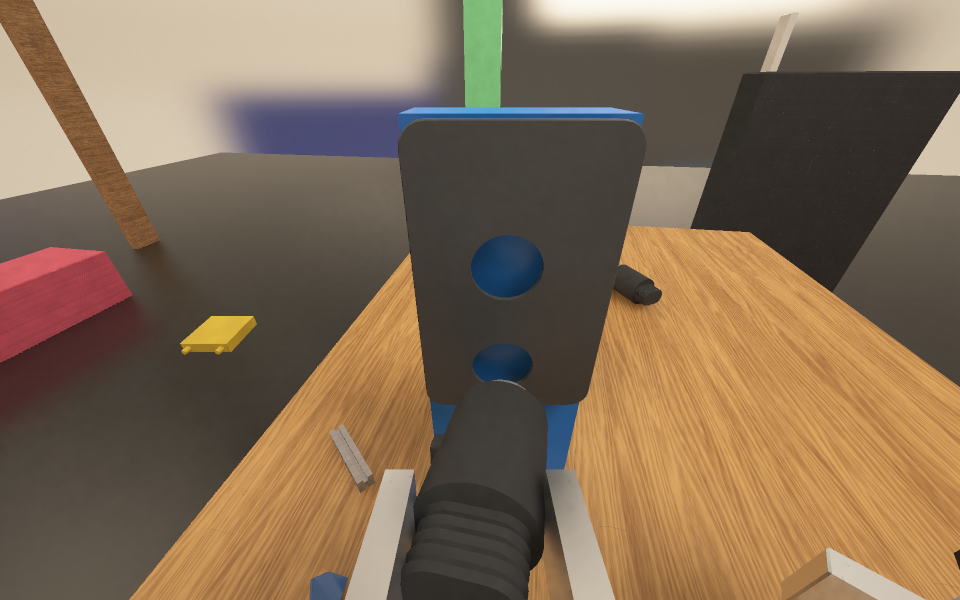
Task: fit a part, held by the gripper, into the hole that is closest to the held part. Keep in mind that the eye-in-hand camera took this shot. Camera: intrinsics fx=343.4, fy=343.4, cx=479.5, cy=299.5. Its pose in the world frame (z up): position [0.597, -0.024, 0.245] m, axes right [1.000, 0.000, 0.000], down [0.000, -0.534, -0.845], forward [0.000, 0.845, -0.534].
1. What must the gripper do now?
Tilt the part's rear end 11° right and 13° away from the camera, pivoting on its tip. Move the part 1 mm right and 6 mm towards the camera. Then push it straight in.
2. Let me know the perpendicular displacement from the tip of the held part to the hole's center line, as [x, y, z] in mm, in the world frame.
[0.1, 0.0, 6.0]
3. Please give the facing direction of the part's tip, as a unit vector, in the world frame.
[0.20, 0.96, -0.20]
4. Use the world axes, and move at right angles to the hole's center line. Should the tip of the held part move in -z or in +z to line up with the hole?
+z
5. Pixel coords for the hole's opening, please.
(502, 366)
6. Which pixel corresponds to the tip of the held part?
(503, 405)
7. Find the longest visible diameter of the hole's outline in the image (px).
60 px
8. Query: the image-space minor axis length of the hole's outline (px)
45 px
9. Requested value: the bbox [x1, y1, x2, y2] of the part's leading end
[474, 379, 534, 430]
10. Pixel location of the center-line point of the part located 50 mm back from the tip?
(473, 542)
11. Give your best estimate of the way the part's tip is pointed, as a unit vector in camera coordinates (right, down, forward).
[0.20, -0.35, 0.92]
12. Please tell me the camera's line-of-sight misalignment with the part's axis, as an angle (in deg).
38°
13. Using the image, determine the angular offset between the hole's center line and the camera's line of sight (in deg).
43°
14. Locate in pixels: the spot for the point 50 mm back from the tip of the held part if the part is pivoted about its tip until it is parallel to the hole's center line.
(516, 571)
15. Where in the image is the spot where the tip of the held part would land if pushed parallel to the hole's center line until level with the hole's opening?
(501, 378)
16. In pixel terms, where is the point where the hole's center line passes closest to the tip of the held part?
(504, 394)
